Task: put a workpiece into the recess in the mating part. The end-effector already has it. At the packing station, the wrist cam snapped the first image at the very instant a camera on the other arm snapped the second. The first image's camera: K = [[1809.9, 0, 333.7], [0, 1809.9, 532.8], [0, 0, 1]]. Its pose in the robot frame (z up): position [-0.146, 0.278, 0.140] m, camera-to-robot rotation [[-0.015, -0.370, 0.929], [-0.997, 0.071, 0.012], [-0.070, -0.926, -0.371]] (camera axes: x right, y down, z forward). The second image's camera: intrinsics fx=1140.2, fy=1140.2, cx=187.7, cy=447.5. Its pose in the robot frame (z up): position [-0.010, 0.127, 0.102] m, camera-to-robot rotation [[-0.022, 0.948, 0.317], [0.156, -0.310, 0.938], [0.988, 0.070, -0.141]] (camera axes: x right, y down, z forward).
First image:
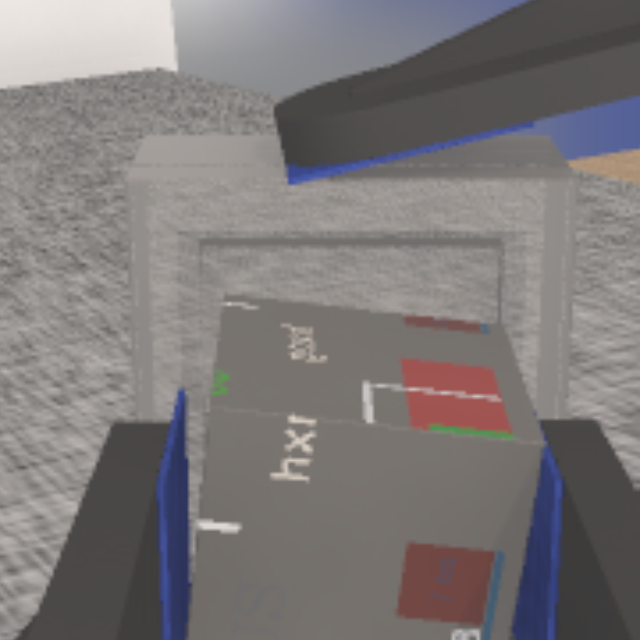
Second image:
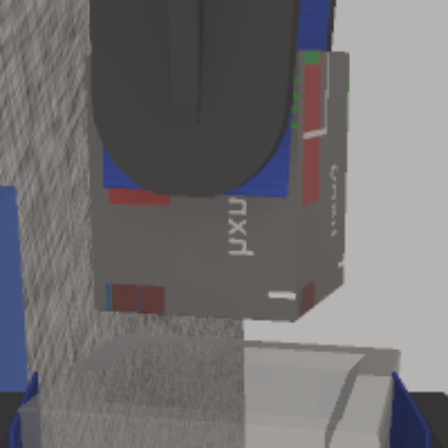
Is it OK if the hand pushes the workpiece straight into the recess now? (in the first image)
Not yet. Roll the workpiece 7° counterclockwise, as seen from its back end. Then slide it straight in.
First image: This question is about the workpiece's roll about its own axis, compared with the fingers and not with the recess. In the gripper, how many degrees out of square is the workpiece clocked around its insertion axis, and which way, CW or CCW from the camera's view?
7° CW
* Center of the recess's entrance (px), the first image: (351, 398)
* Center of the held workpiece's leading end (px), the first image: (347, 440)
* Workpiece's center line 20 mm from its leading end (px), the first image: (353, 523)
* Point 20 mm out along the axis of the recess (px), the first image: (356, 467)
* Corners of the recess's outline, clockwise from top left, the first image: (198, 251), (505, 251), (494, 535), (205, 536)
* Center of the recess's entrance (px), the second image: (228, 375)
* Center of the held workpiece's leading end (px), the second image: (225, 297)
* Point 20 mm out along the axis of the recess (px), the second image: (231, 226)
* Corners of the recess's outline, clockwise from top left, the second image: (88, 396), (149, 344), (350, 356), (326, 414)
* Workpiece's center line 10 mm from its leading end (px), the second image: (224, 221)
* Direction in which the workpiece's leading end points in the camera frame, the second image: [0.02, 0.95, 0.31]
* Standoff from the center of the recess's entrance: 10.6 mm
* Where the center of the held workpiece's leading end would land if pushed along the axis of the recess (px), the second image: (223, 373)
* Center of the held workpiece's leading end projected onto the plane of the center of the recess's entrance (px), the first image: (344, 405)
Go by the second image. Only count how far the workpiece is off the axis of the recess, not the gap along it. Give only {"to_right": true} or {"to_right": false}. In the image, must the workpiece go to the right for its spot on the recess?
{"to_right": true}
